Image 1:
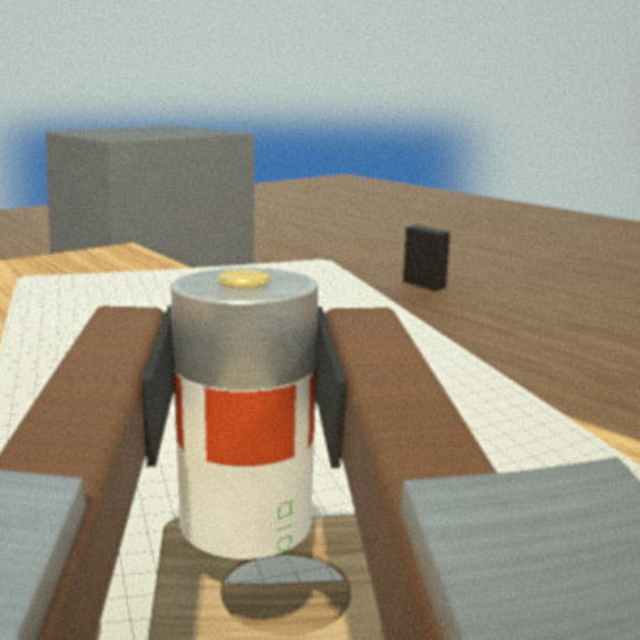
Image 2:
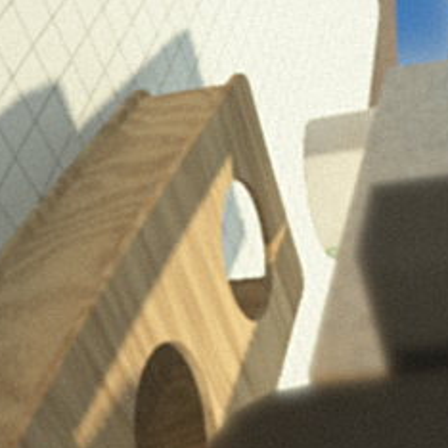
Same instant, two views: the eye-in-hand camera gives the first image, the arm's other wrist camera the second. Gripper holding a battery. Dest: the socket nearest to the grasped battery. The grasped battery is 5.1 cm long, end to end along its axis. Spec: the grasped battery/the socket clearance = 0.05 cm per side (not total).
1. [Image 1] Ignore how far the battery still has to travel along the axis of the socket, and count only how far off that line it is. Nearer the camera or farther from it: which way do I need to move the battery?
Nearer the camera.
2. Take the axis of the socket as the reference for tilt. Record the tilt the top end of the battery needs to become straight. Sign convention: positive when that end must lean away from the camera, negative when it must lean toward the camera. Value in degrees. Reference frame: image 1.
-3°
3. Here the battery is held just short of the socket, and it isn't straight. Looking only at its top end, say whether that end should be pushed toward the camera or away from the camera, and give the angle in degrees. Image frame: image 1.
Toward the camera, 3°
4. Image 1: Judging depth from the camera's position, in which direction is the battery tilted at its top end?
Away from the camera's position
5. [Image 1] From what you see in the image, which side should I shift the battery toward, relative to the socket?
The right
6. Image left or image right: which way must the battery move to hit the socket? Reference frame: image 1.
Image right
